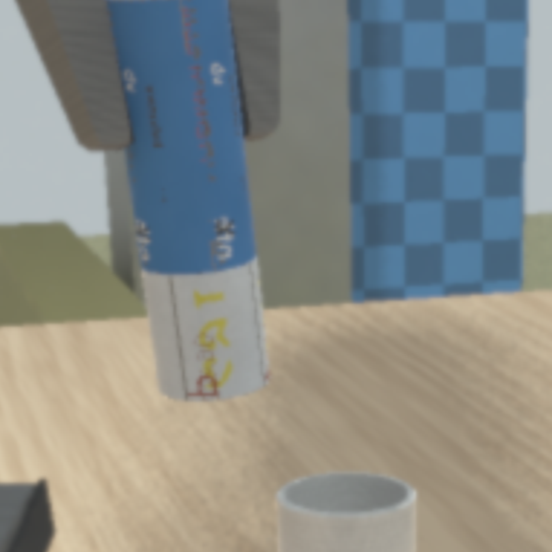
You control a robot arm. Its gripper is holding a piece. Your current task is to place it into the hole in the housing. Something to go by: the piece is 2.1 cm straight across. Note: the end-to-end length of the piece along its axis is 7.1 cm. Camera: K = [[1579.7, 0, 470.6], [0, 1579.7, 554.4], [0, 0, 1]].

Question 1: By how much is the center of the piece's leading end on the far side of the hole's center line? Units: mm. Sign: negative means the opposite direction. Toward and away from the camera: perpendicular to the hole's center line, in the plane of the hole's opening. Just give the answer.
32.8
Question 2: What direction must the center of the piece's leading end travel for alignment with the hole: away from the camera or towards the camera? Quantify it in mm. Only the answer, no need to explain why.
Towards, 32.8 mm
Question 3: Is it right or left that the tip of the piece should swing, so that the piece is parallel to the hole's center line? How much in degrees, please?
Left, 4°
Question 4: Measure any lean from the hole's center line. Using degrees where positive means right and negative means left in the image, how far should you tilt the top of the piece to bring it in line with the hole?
4°
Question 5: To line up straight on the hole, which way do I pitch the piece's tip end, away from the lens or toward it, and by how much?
Toward the lens, 3°
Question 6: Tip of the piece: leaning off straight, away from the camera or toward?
Away
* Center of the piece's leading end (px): [214, 385]
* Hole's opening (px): [346, 492]
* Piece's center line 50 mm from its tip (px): [180, 113]
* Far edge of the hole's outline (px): [343, 473]
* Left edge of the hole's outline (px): [284, 494]
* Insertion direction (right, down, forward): [-0.01, 0.94, 0.35]
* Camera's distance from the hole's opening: 27.5 cm
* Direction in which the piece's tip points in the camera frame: [0.06, 0.91, 0.40]
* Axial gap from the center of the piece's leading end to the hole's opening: 11.1 mm
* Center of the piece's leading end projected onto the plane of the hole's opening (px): [217, 441]
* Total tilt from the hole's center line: 5°
